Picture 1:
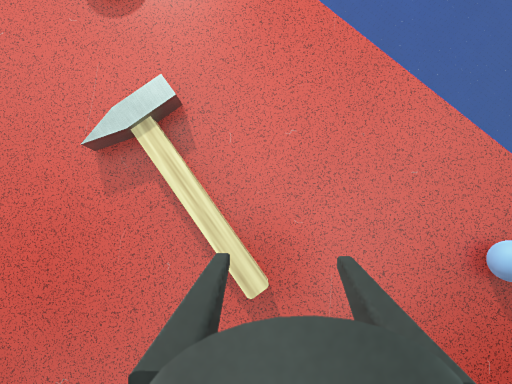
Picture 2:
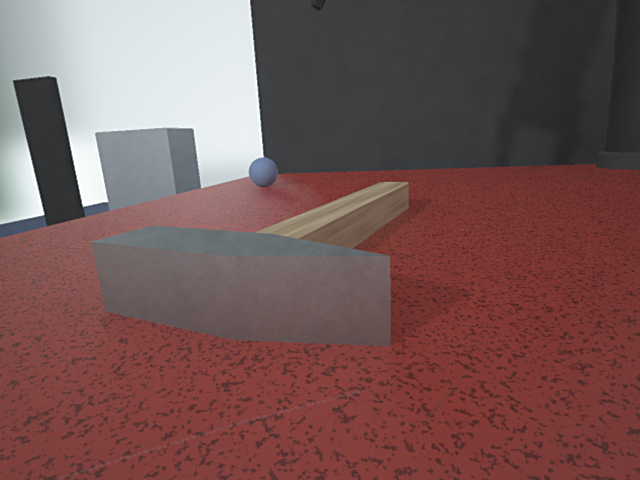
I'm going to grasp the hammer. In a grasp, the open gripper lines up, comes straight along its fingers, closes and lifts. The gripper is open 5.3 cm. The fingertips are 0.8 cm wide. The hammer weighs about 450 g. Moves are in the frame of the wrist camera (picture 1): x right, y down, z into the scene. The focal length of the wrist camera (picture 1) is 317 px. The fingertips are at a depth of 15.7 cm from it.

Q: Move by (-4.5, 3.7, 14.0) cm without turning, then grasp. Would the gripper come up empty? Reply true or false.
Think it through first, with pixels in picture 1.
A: Open fingertips: (194, 266) and (250, 268)
Their height above the table: 0.8 cm
Way in: a finger hits the hammer at (254, 279).
Answer: true
